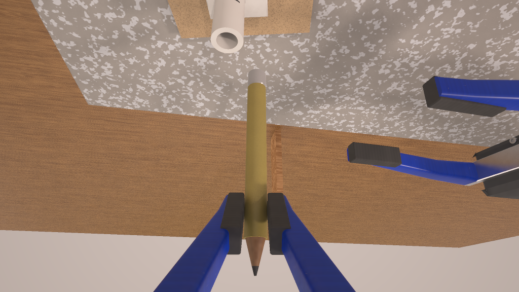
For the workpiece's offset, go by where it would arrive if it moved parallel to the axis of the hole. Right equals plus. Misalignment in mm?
21.3 mm
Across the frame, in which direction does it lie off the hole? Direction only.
right
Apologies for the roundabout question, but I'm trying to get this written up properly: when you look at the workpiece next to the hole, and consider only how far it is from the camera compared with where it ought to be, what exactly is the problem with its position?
It's too far from the camera
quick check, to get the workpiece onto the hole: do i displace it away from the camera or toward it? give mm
toward the camera, 23.0 mm
